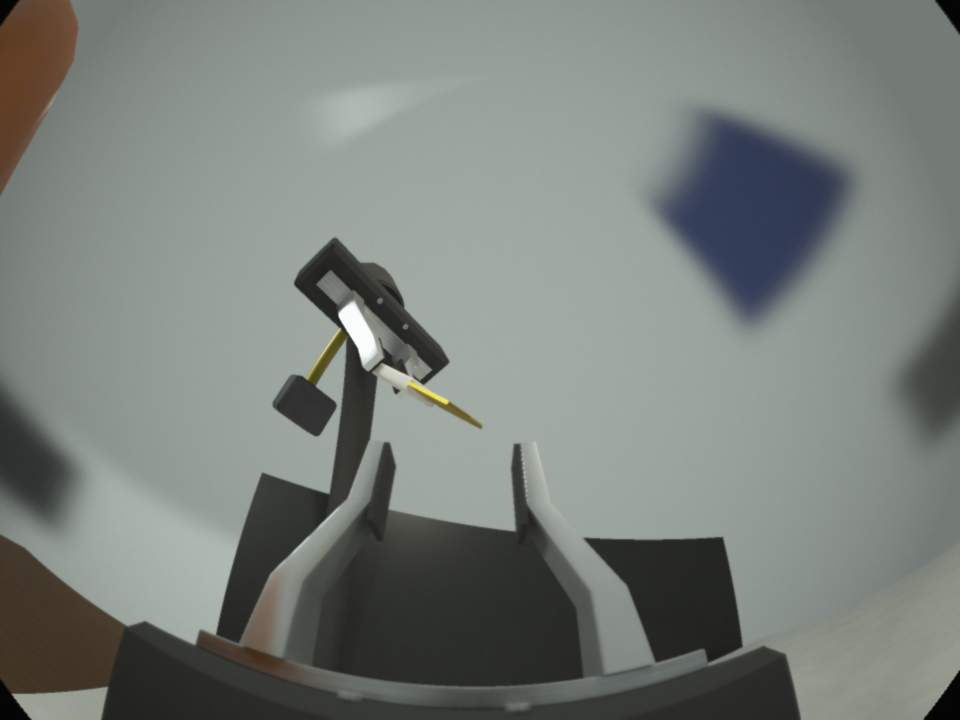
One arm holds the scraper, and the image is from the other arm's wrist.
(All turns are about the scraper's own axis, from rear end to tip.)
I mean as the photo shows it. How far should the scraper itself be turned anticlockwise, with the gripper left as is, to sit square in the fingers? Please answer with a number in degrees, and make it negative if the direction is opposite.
-3.7
